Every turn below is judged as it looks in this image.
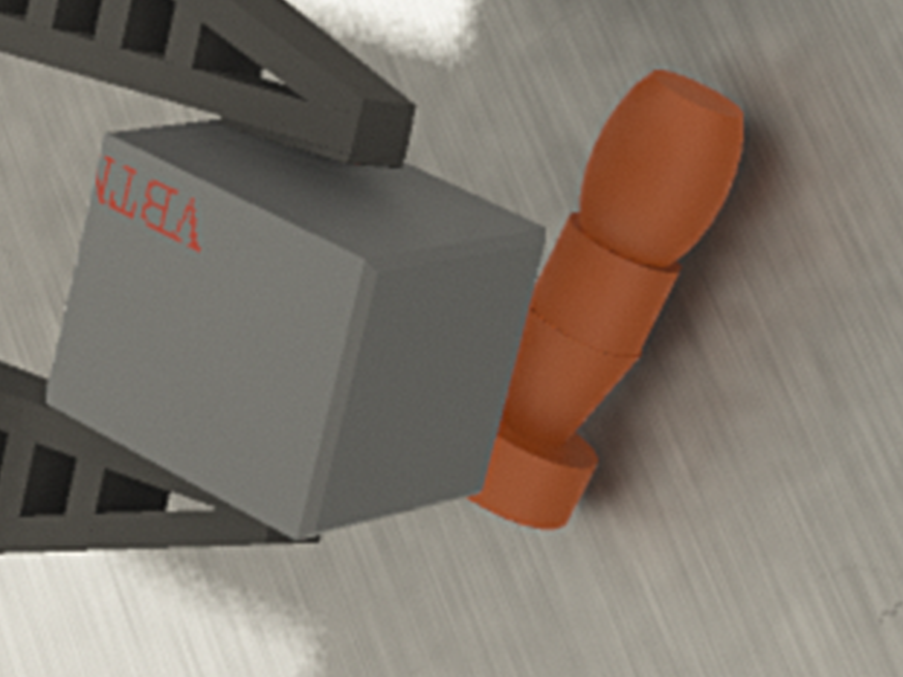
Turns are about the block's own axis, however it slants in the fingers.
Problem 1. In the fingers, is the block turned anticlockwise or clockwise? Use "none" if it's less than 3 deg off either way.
anticlockwise
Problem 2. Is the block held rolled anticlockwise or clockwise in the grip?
anticlockwise
